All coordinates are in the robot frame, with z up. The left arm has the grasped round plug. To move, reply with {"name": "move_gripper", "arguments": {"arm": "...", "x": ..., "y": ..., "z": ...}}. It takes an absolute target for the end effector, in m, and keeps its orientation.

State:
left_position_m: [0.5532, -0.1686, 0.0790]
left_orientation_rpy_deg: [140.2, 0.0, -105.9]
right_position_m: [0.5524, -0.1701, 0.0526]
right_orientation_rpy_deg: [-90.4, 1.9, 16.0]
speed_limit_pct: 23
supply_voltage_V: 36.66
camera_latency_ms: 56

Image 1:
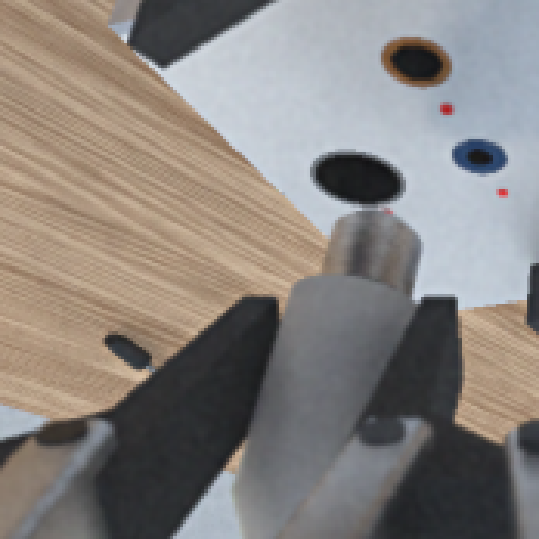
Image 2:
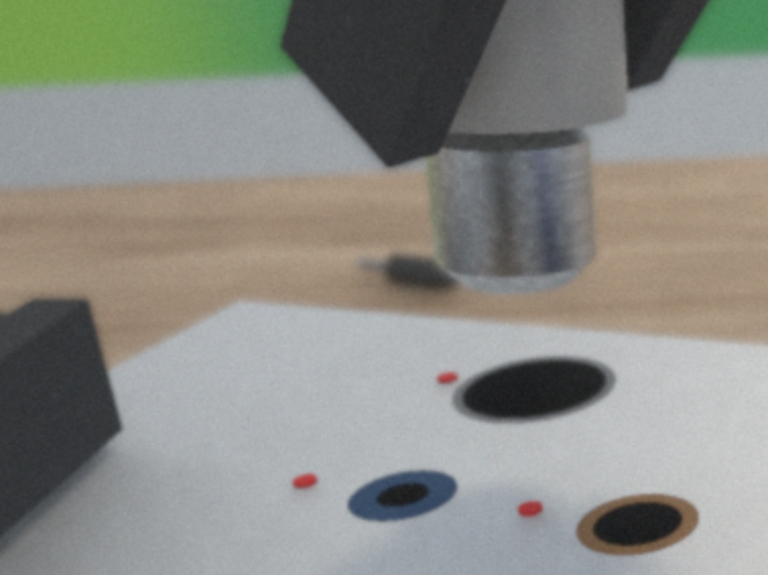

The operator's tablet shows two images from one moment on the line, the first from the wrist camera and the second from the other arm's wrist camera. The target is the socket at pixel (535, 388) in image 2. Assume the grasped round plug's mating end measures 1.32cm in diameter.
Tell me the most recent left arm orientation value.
[140.2, 0.0, -105.9]

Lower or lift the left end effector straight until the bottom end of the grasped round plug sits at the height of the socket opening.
{"name": "move_gripper", "arguments": {"arm": "left", "x": 0.5532, "y": -0.1686, "z": 0.0637}}
